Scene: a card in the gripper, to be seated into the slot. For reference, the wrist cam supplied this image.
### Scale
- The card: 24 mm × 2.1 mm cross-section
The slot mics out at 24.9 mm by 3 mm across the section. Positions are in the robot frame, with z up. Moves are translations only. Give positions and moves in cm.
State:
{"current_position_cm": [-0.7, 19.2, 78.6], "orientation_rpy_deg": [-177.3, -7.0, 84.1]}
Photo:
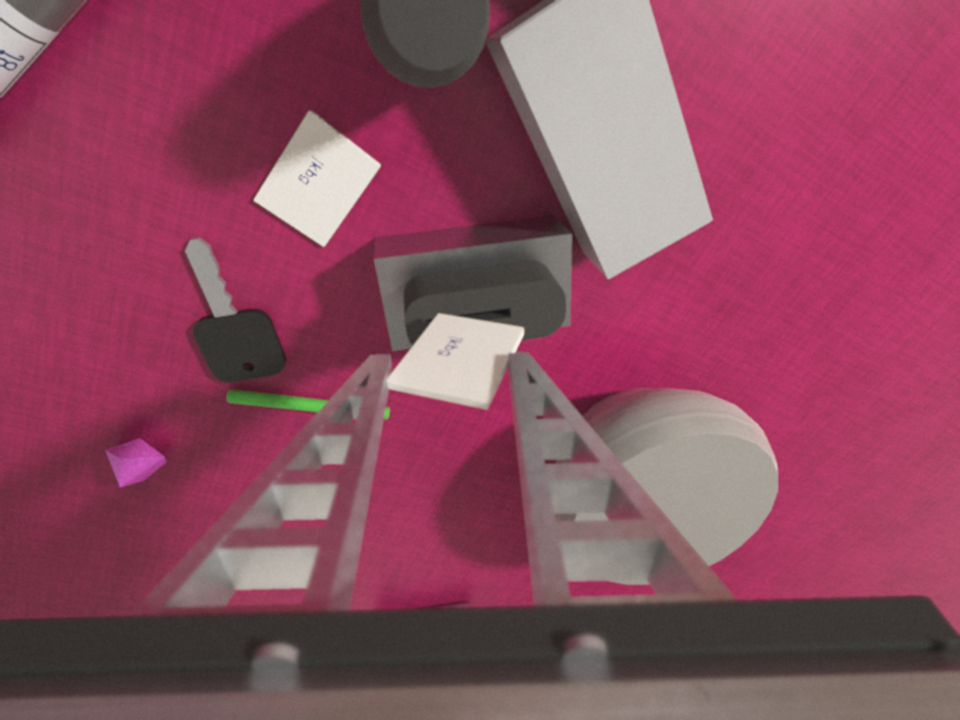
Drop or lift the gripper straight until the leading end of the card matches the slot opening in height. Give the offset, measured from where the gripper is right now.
[0.0, 0.0, -1.0]

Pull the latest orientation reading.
[-177.3, -7.0, 84.1]

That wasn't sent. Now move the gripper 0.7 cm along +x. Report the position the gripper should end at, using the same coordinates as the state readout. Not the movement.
[0.0, 19.2, 78.6]
